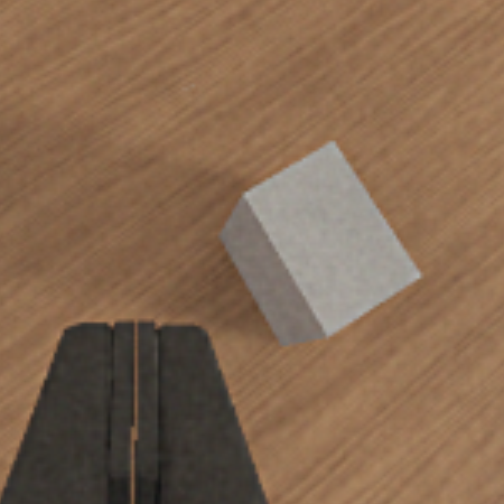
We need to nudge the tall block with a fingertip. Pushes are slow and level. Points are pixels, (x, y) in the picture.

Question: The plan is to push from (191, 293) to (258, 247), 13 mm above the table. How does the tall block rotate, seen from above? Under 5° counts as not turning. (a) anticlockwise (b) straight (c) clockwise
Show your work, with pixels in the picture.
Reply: In the picture, it goes mostly right.
The center of mass is at (305, 252). Projected to the push's height, it's at (293, 261).
The push's line passes above the center of mass.
Pushing right, above the center of mass, turns it clockwise.
Answer: c
